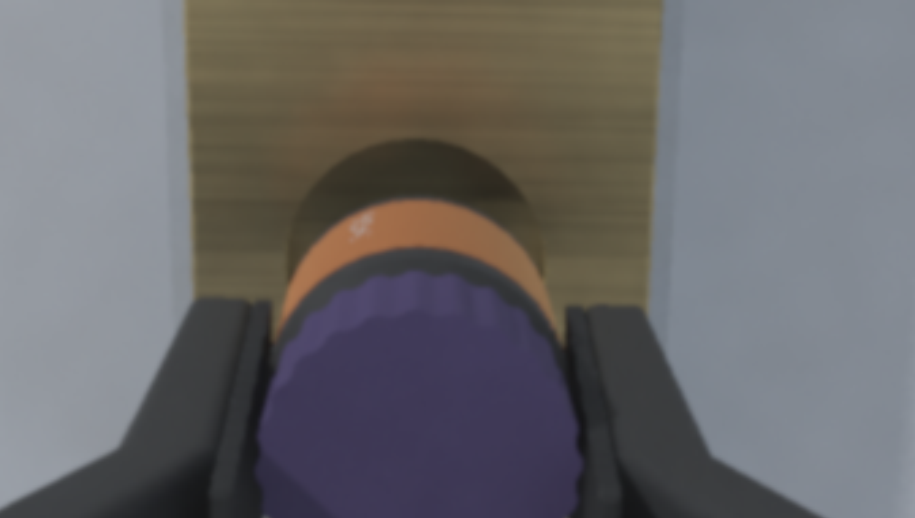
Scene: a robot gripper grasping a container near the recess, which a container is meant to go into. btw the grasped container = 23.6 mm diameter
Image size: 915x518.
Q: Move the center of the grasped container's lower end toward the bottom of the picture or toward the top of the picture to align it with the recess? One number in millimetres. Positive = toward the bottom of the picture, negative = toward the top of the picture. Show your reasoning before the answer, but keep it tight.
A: Leading end at x=417, y=322, recess at x=415, y=269
Gap along the axis ≈ 19.5 mm
Pushed straight in, it lands at x=418, y=275
Its miss has a component of 5.8 px toward the bottom of the picture
Scale that way ≈ 9.87 px/mm
Offset = 5.8 / 9.87 = 0.6 mm
Answer: -0.6
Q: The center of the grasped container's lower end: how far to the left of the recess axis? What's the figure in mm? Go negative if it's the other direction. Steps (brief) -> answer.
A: Leading end at x=417, y=322, recess at x=415, y=269
Gap along the axis ≈ 19.5 mm
Pushed straight in, it lands at x=418, y=275
Its miss has a component of 2.5 px to the right
Scale that way ≈ 10.07 px/mm
Offset = 2.5 / 10.07 = 0.2 mm
Answer: -0.2
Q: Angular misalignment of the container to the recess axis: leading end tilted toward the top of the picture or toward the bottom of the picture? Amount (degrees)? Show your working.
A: Leading end at x=417, y=322
30 mm back along its center line: x=418, y=420
If it were straight, that would be at x=416, y=419
The difference has a component of 0.8 px toward the bottom of the picture
At about 12.86 px/mm, that's 0.8 / 12.86 = 0.1 mm
Its tail end leans asin(0.1 / 30) = 0° that way
Answer: 0°
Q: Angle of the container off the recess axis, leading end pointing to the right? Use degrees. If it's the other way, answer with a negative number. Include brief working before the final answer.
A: Leading end at x=417, y=322
30 mm back along its center line: x=418, y=420
If it were straight, that would be at x=416, y=419
The difference has a component of 2.8 px to the right
At about 13.47 px/mm, that's 2.8 / 13.47 = 0.2 mm
Its tail end leans asin(0.2 / 30) = 0° that way
Answer: 0
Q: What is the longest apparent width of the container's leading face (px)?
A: 218 px
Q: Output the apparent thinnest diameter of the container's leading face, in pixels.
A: 210 px
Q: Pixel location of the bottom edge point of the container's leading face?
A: x=419, y=426
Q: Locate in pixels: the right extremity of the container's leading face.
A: x=526, y=321
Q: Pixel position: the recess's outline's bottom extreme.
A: x=418, y=395
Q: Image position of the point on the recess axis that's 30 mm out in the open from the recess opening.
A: x=414, y=346
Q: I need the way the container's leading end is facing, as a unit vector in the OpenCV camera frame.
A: [-0.05, -0.32, 0.94]
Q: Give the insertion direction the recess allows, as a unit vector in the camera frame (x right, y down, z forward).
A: [-0.05, -0.32, 0.95]
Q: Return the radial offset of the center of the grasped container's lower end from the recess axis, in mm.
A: 0.6 mm
